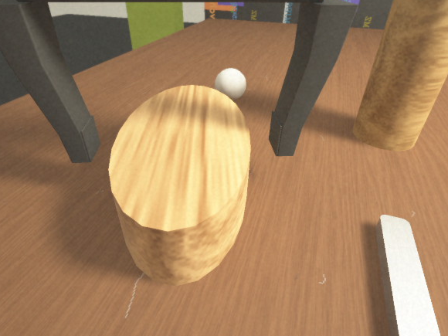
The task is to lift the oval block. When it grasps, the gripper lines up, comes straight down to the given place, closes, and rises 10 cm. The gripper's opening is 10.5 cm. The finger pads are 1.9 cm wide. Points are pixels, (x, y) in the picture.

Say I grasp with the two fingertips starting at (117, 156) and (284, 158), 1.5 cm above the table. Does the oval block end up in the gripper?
Yes.
